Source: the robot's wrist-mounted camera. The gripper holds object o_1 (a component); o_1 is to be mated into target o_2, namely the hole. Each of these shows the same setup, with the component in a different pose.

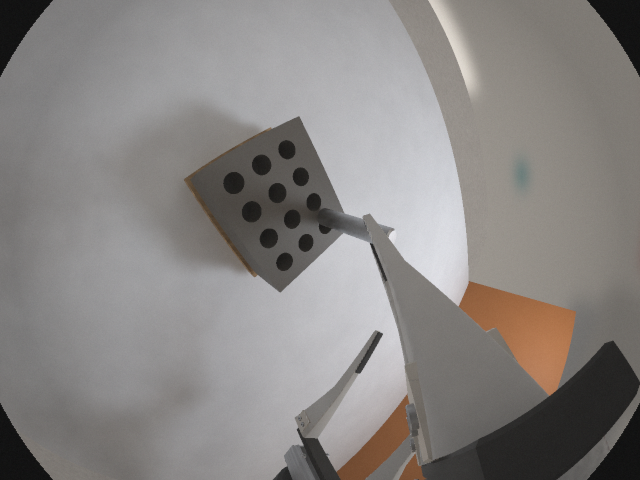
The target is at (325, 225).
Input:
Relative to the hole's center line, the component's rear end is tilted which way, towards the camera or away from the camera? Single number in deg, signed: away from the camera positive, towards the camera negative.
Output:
8
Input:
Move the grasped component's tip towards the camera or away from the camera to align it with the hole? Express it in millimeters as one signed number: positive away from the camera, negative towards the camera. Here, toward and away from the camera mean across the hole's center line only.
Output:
5.6
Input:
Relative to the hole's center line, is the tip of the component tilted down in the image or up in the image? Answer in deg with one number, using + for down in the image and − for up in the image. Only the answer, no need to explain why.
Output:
-7
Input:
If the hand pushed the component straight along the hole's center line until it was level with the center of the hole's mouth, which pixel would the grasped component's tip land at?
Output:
(321, 216)
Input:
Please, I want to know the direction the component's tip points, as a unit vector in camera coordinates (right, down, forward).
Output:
[-0.69, -0.30, 0.67]

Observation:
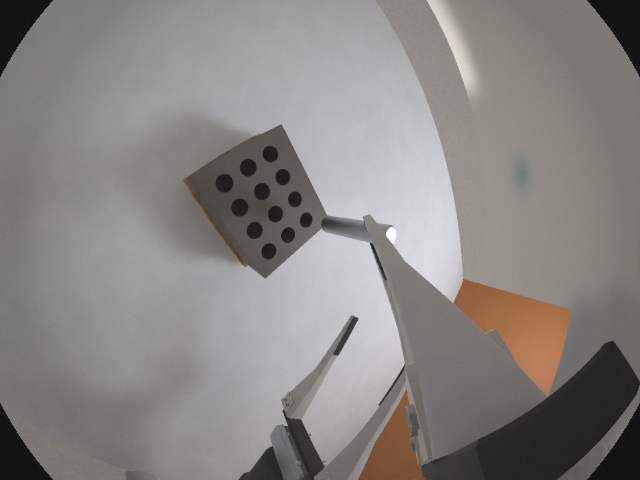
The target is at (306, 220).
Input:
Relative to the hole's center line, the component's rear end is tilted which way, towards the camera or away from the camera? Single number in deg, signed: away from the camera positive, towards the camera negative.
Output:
0
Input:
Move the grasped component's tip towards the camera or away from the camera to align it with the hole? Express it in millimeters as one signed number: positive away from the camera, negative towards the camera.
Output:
0.0
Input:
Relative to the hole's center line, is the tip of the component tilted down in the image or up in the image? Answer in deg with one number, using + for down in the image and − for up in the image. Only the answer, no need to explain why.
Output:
0
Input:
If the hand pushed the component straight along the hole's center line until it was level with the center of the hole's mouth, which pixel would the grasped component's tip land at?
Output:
(306, 220)
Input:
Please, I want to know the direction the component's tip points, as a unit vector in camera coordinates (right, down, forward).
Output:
[-0.61, -0.17, 0.77]

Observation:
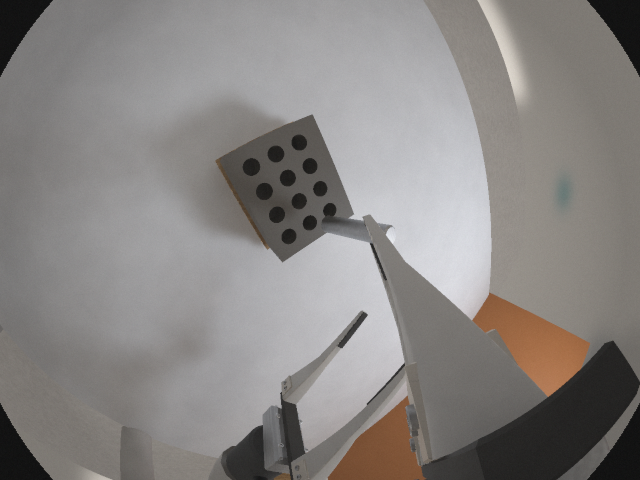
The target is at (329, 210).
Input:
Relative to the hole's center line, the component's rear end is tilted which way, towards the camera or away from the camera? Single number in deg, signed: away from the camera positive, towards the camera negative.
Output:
8
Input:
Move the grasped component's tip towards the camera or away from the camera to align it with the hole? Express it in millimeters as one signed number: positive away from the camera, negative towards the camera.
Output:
11.2
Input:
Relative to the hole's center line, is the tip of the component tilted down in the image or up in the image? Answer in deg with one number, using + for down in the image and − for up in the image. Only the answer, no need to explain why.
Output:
8
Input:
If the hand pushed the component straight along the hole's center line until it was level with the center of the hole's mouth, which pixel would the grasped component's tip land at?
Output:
(314, 218)
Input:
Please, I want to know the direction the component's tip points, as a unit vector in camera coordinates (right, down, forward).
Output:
[-0.61, -0.17, 0.77]

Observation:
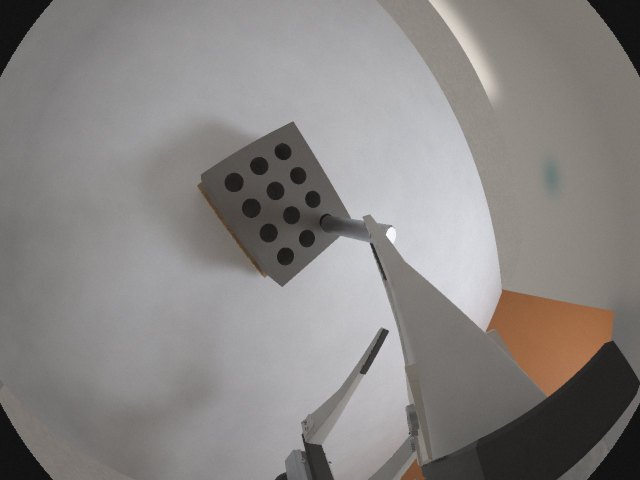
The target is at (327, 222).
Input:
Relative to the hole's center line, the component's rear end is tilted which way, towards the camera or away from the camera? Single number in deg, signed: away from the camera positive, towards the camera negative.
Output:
9
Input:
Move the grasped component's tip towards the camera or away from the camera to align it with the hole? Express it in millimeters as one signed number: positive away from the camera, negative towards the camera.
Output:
2.5
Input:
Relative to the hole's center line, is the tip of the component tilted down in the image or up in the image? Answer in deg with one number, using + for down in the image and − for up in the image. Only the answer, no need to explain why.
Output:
-6
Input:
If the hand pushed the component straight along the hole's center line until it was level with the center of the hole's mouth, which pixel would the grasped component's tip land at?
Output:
(324, 223)
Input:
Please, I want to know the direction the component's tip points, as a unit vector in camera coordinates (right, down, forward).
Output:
[-0.61, -0.17, 0.77]

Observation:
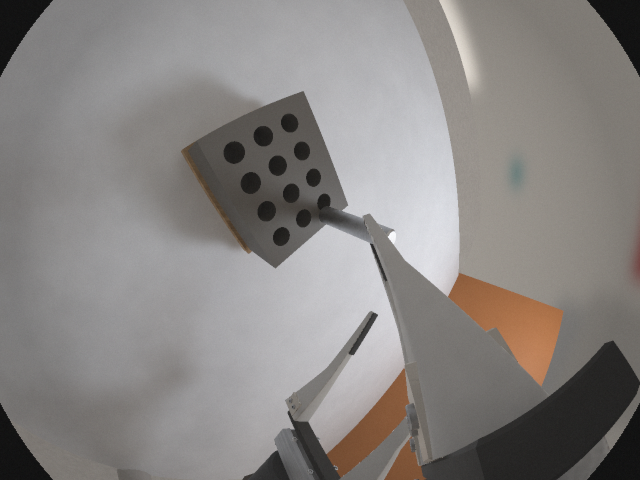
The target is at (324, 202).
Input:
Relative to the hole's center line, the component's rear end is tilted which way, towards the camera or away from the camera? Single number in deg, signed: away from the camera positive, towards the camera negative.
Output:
3
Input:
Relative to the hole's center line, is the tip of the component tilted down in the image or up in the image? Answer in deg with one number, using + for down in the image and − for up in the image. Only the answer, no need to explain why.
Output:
-5
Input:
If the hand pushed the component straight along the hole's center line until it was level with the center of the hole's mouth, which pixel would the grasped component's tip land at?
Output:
(321, 213)
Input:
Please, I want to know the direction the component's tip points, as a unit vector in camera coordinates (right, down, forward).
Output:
[-0.65, -0.33, 0.68]

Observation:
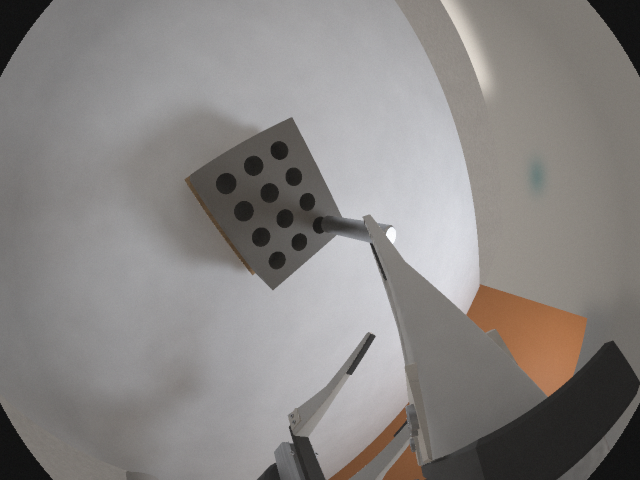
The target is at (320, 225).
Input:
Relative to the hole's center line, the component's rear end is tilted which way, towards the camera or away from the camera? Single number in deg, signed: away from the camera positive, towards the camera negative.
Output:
4
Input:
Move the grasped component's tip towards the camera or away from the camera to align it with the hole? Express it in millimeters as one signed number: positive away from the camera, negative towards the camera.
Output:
-3.3
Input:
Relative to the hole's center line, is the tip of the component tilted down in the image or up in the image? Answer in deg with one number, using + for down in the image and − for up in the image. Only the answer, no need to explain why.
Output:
1
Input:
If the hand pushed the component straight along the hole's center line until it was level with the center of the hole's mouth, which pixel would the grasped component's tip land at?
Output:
(324, 223)
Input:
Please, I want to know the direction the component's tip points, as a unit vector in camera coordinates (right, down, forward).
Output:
[-0.61, -0.17, 0.77]

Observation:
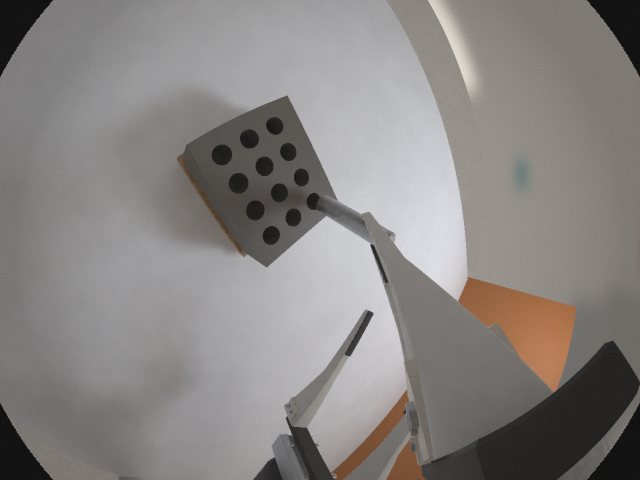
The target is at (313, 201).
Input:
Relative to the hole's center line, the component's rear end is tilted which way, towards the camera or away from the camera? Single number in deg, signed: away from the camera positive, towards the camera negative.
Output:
13
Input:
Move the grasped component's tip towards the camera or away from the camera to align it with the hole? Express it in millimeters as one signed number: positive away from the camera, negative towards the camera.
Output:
1.5
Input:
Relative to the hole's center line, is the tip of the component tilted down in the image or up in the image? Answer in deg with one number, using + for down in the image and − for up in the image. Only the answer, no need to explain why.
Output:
-20
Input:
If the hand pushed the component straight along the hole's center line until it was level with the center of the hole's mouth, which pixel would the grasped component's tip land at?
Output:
(312, 202)
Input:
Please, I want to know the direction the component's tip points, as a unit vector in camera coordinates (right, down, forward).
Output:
[-0.70, -0.49, 0.52]

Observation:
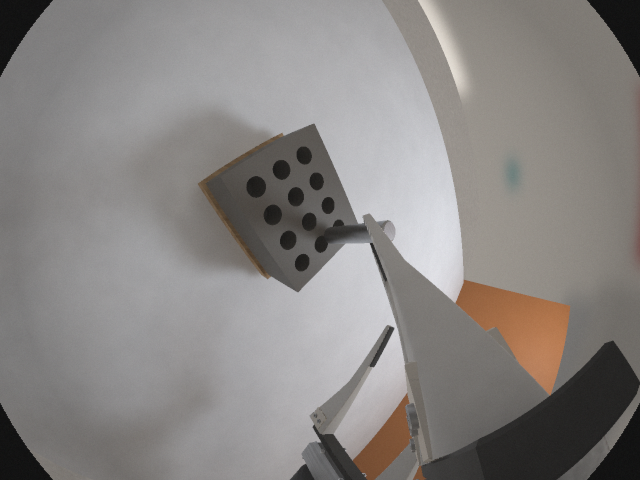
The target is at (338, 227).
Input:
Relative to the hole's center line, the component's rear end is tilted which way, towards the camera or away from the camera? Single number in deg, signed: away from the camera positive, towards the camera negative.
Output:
-8
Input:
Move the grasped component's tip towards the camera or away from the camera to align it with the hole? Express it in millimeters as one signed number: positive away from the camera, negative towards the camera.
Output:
9.1
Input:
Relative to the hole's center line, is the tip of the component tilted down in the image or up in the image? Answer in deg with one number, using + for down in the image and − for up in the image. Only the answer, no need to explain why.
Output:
10
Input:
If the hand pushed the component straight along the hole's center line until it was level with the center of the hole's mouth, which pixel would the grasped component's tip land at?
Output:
(328, 235)
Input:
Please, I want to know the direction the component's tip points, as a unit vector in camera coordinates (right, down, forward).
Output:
[-0.55, 0.03, 0.83]
